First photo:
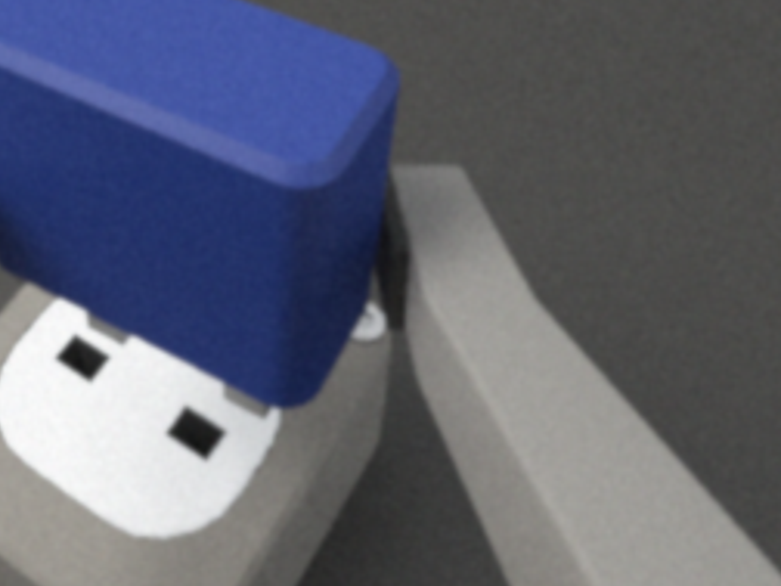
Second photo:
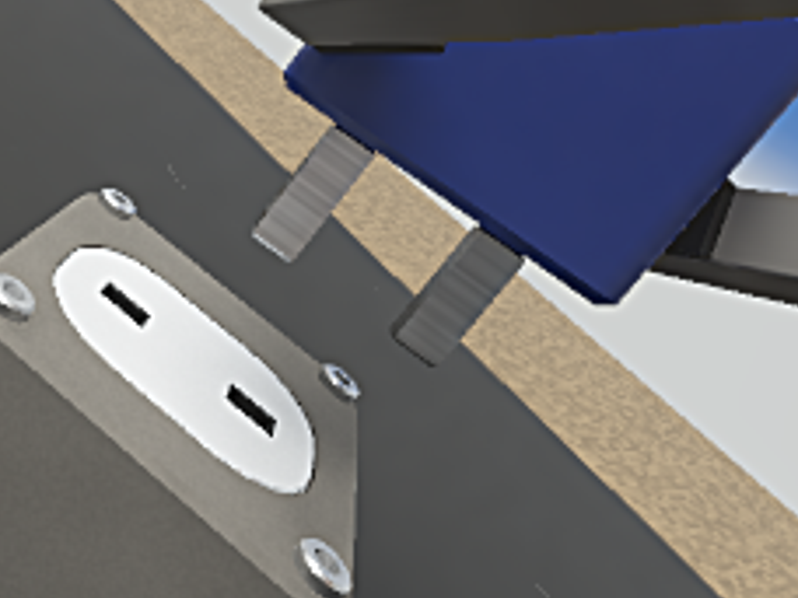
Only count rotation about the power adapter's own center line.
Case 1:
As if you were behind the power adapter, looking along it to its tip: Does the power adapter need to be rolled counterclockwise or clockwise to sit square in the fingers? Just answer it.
counterclockwise
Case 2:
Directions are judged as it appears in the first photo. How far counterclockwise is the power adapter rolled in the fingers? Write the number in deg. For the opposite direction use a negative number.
-29
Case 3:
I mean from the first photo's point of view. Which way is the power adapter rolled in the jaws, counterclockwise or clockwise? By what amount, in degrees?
clockwise, 29°
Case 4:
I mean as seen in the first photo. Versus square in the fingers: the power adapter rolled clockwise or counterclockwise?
clockwise
